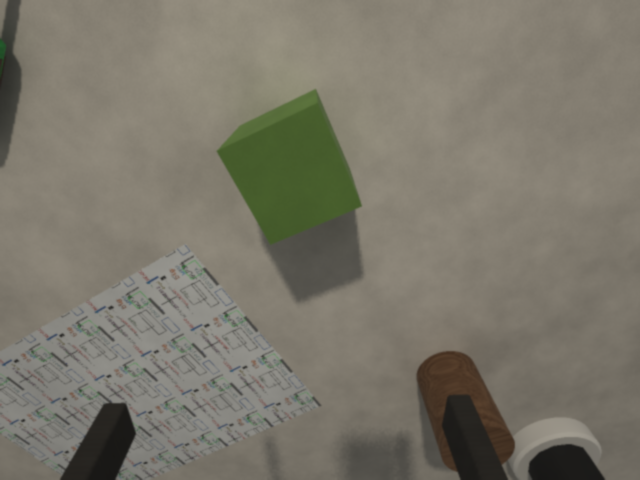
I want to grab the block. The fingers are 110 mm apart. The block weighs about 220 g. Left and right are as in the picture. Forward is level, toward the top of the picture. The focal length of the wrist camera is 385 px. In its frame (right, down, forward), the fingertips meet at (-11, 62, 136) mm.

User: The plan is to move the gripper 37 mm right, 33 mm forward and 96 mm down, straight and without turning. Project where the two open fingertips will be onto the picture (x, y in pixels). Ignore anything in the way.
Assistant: (262, 222) and (465, 219)

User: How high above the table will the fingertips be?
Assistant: 79 mm

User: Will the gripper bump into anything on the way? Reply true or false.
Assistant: false

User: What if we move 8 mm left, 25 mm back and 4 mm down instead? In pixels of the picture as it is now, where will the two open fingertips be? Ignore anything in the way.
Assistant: (128, 454) and (410, 447)

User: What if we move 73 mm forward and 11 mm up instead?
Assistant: (48, 247) and (500, 239)

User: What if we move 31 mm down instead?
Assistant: (162, 355) and (421, 349)

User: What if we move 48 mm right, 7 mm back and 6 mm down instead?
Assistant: (272, 413) and (562, 406)

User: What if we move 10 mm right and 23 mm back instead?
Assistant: (172, 460) and (461, 453)

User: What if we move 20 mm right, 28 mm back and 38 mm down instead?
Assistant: (221, 389) and (452, 383)
